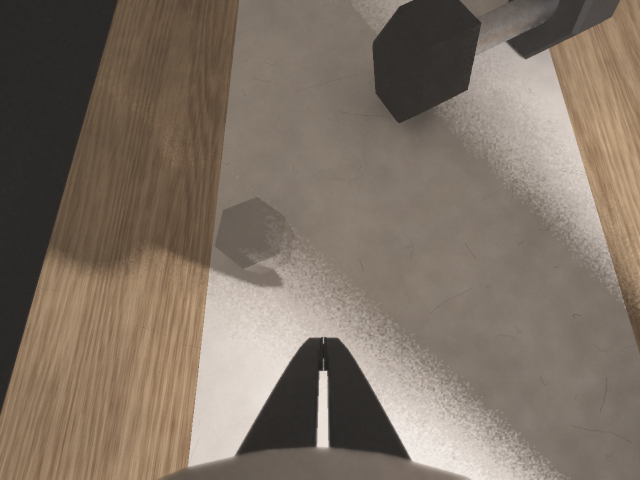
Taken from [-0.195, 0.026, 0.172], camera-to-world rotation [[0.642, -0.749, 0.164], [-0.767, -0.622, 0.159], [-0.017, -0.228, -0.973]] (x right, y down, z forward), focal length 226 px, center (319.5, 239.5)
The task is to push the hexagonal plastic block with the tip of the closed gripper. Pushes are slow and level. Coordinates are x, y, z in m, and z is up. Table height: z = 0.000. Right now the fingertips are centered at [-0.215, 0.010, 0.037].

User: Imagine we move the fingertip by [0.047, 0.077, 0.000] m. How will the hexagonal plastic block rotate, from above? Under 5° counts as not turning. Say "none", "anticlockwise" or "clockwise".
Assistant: anticlockwise

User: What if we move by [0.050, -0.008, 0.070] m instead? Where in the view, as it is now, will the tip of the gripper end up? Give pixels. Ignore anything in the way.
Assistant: [456, 265]

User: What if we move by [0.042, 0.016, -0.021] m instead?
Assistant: [345, 268]

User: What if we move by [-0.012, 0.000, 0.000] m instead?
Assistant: [309, 358]

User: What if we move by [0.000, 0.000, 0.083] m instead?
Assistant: [323, 425]

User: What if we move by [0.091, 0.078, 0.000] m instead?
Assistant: [320, 149]
